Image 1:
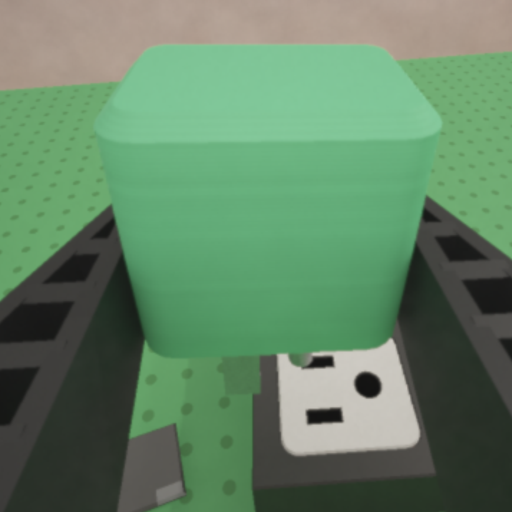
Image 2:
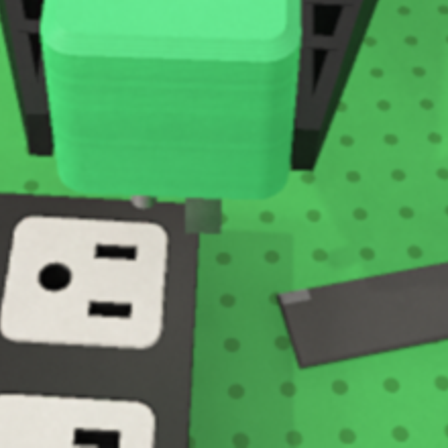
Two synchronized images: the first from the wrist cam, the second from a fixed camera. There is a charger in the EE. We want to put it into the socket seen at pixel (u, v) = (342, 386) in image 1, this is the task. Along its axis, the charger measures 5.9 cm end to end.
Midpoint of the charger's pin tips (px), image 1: (270, 359)
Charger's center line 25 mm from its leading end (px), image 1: (269, 266)
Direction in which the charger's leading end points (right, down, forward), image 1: [-0.02, 0.84, 0.54]
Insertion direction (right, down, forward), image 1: [0.01, 0.81, 0.59]
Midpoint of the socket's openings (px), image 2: (85, 278)
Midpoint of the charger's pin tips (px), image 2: (176, 200)
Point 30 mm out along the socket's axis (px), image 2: (82, 181)
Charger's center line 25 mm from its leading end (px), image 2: (175, 115)
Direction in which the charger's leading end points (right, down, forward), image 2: [0.00, 0.69, 0.72]
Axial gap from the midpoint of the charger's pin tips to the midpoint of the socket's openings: 20 mm
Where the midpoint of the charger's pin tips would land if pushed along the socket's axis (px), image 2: (174, 264)
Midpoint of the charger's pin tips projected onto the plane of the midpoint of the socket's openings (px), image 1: (272, 410)
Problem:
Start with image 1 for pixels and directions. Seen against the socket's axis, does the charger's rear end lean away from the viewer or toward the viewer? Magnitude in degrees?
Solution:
3° away
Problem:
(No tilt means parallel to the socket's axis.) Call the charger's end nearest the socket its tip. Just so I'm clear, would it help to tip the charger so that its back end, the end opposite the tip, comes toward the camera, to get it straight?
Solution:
Yes
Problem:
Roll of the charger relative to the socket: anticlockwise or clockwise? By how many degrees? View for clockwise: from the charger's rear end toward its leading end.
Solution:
0°
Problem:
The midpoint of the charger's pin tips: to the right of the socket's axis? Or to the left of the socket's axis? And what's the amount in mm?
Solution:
16 mm left
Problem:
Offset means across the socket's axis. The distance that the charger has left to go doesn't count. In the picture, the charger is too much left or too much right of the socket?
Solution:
Too much left
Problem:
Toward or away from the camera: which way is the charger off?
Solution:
Toward the camera
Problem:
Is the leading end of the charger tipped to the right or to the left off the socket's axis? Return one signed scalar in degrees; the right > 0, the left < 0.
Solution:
-1
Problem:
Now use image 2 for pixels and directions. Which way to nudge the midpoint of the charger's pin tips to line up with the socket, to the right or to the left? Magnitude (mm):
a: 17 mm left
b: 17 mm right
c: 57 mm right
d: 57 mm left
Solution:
a
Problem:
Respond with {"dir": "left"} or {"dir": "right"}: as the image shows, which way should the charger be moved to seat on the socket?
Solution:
{"dir": "left"}
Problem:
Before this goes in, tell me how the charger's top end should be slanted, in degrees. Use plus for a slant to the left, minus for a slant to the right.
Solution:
-2°
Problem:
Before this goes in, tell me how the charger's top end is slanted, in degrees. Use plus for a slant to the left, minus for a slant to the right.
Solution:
+2°
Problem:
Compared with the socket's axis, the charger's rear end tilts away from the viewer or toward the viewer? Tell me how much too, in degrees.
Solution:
3° toward
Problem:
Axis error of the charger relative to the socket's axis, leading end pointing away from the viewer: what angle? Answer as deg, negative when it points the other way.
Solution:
+3
